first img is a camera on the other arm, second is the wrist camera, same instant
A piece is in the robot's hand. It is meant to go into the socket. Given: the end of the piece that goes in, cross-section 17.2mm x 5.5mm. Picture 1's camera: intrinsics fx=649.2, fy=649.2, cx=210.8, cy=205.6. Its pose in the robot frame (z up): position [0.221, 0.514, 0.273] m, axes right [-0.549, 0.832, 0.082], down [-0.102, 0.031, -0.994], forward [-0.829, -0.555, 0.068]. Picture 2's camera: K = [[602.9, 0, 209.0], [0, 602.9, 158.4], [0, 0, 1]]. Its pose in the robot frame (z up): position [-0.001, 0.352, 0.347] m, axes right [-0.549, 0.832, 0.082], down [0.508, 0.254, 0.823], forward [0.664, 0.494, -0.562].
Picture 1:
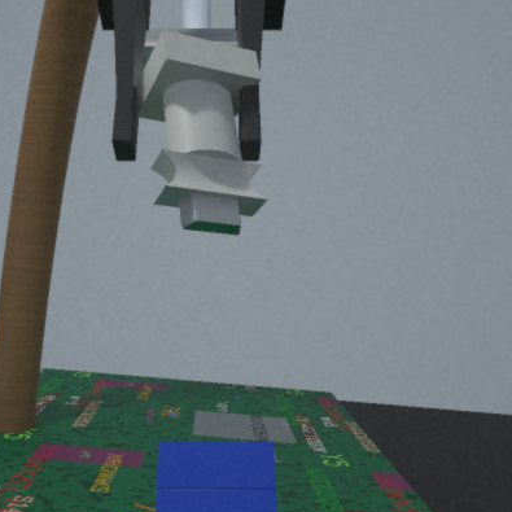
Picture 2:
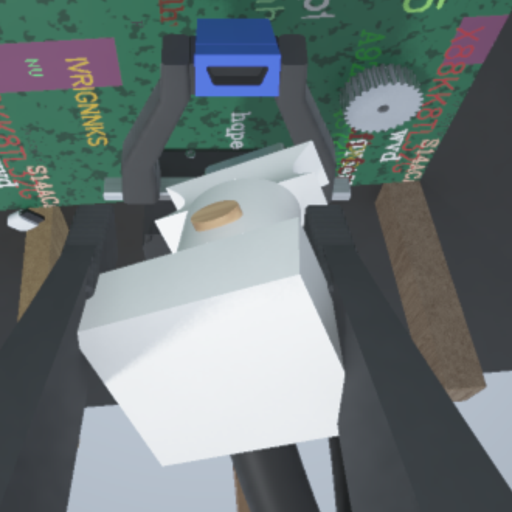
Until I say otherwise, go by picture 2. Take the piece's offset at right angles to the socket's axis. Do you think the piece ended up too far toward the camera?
Yes

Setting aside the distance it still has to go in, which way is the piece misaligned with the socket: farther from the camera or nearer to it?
Nearer

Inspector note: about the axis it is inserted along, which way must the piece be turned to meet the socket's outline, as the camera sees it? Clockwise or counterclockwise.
clockwise

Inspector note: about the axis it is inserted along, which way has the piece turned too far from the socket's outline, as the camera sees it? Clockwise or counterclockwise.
counterclockwise
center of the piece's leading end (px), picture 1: (215,227)
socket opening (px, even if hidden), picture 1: (215,447)
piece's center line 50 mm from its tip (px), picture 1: (195,84)
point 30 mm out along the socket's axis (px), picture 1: (215,316)
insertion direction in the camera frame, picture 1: [0.00, 0.86, -0.51]
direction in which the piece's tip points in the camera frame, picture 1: [0.11, 0.85, -0.51]
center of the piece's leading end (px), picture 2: (248,165)
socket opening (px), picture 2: (237,76)
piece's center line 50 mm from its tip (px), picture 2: (226,349)
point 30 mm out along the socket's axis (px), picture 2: (242,120)
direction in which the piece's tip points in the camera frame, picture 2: [0.11, -0.48, 0.87]
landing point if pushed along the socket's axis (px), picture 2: (237,69)
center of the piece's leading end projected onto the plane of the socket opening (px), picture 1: (215,448)
